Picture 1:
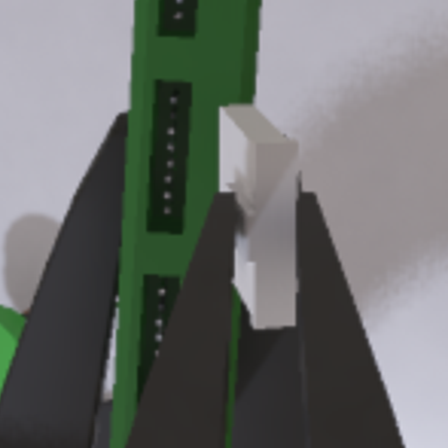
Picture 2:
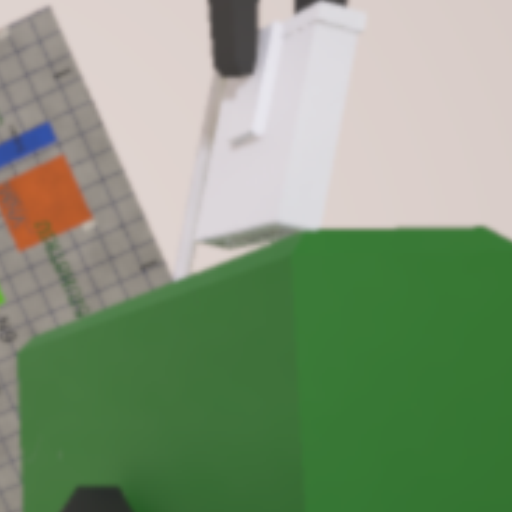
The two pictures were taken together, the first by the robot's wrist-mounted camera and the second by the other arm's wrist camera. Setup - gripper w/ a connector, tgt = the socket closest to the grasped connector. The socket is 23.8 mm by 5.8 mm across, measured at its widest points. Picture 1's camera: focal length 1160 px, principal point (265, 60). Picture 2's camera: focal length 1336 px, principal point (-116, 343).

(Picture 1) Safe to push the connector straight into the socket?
No. Tilt the connector's rear end 13 degrees left and 4 degrees toward the top of the picture, pivoting on its leading end. Roll it 4 degrees clockwise, as seen from its rear end. Move the connector 10.4 mm left and 2.1 mm toward the top of the picture. Then slide it straight in.
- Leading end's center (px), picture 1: (236, 181)
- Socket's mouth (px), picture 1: (169, 157)
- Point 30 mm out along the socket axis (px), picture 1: (149, 207)
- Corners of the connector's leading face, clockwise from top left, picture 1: (219, 105), (253, 104), (252, 254), (219, 257)
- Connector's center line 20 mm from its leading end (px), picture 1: (267, 224)
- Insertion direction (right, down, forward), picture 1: [0.00, -0.13, 0.99]
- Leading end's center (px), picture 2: (252, 238)
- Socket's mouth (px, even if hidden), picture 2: (163, 299)
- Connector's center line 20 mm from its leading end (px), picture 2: (284, 72)
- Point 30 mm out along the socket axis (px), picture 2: (151, 47)
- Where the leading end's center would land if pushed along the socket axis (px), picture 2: (255, 295)
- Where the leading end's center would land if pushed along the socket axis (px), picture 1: (237, 171)
